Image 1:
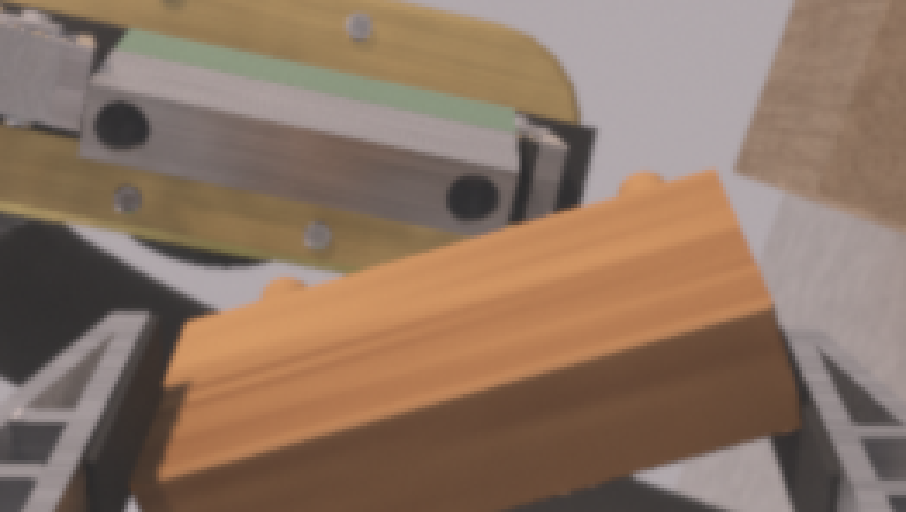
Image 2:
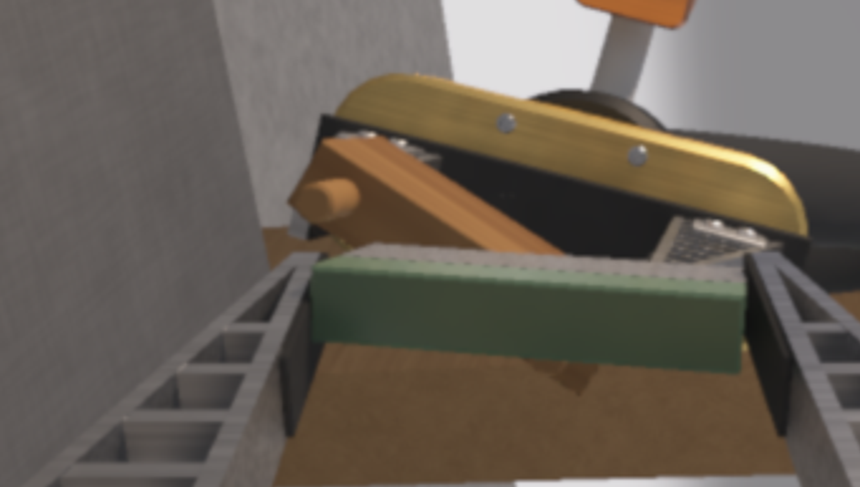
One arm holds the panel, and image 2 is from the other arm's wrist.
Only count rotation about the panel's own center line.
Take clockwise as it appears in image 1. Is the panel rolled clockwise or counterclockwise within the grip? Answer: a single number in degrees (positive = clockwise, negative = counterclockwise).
-18

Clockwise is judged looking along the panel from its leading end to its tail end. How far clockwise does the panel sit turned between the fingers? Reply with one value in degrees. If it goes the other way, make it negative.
18
